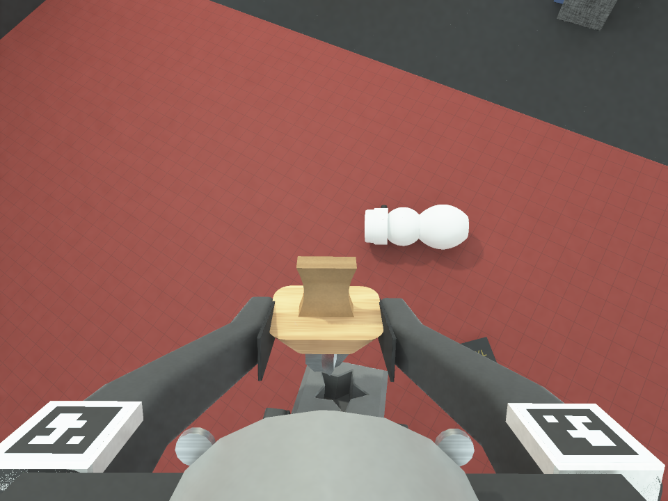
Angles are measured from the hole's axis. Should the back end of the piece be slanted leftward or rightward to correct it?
It should be slanted rightward.
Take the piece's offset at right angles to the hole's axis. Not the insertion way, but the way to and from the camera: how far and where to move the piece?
3.2 mm farther from the camera
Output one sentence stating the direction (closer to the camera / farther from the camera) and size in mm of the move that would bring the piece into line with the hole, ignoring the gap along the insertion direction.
Move it 3.2 mm farther from the camera.
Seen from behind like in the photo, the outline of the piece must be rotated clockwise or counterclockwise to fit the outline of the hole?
clockwise
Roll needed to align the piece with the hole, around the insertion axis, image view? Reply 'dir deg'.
cw 11
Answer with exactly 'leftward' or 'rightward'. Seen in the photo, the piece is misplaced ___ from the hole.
leftward
